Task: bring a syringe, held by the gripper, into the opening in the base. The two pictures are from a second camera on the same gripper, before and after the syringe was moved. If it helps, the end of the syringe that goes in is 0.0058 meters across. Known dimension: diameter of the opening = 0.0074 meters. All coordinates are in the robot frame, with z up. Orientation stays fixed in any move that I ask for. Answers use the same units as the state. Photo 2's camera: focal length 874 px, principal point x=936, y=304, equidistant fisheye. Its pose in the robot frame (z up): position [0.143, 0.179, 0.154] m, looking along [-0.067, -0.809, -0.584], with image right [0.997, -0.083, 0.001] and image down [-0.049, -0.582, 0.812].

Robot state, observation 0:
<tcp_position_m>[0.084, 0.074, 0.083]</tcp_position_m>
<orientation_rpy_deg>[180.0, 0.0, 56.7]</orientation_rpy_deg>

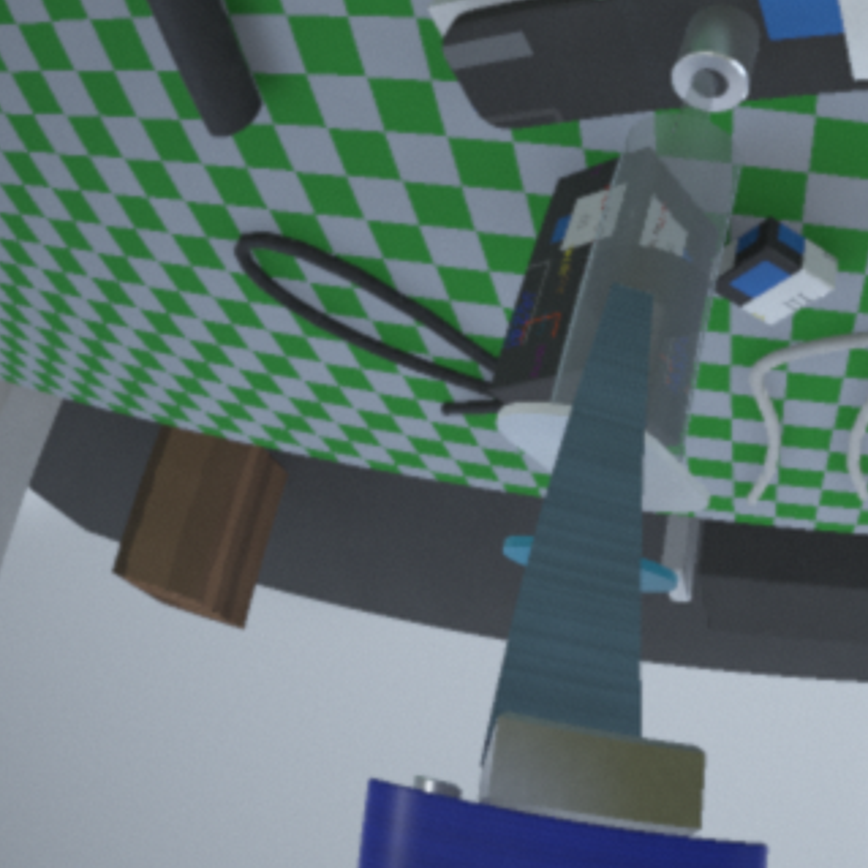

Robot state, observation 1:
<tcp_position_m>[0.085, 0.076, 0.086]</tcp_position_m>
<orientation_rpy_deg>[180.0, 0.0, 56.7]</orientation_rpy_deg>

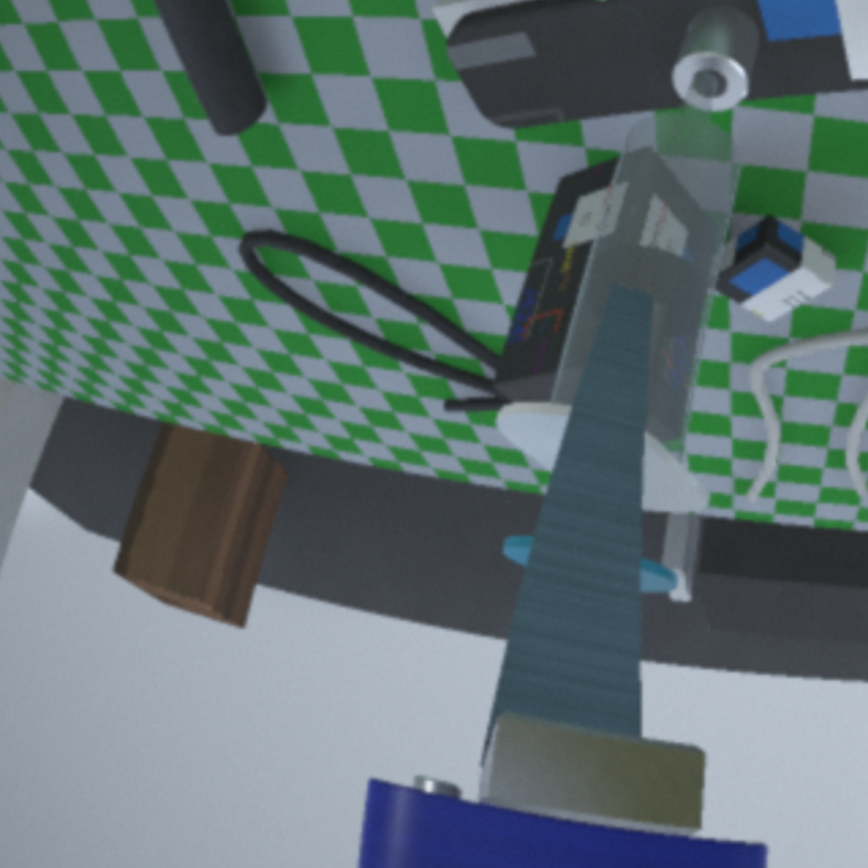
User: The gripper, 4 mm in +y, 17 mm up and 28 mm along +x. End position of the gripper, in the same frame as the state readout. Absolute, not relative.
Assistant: [0.113, 0.080, 0.103]
